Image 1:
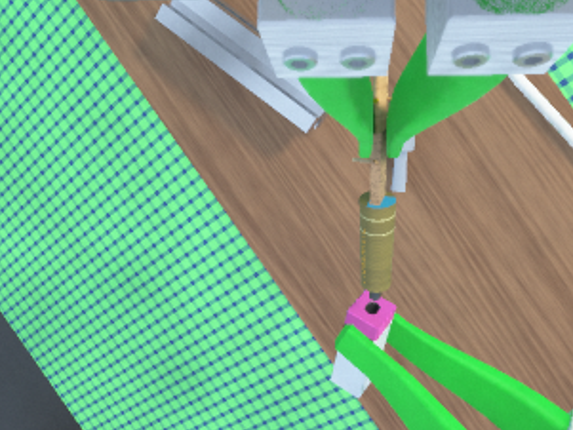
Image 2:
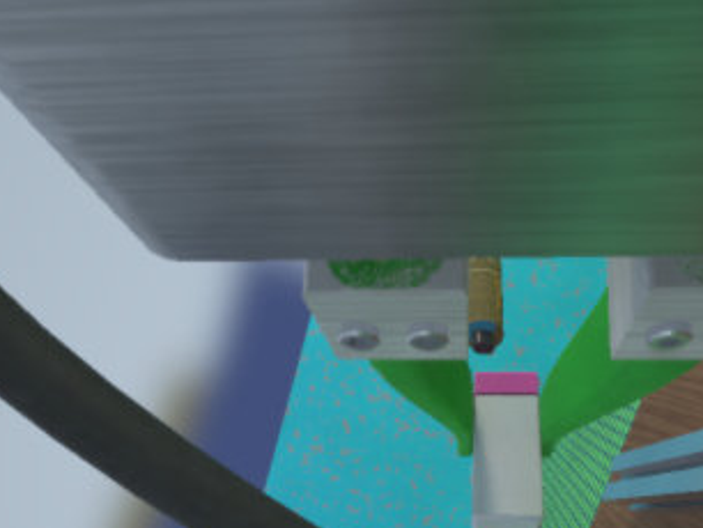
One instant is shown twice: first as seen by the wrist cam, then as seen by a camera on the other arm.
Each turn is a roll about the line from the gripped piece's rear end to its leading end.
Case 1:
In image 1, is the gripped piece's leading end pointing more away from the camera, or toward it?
Away
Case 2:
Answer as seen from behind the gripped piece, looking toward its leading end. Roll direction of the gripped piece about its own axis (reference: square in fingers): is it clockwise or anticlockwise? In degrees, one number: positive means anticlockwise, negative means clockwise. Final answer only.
-15
